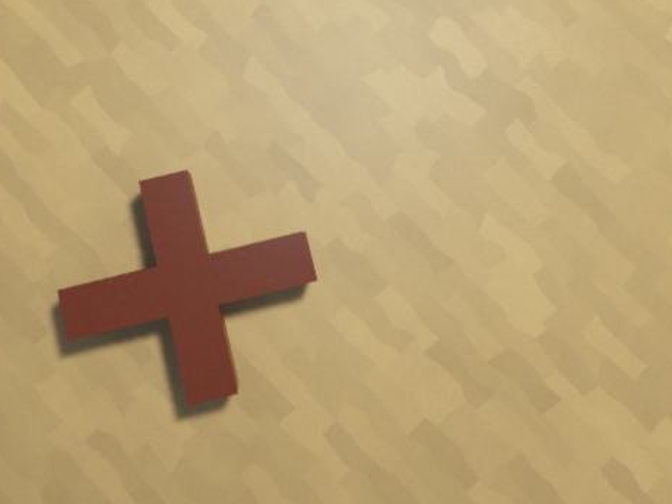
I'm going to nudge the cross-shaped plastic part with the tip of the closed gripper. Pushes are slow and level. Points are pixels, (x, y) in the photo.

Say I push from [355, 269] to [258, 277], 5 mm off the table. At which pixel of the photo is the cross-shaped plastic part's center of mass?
[189, 283]

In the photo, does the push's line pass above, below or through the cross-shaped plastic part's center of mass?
Through it

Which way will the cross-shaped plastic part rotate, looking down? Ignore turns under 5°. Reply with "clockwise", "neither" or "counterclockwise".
neither
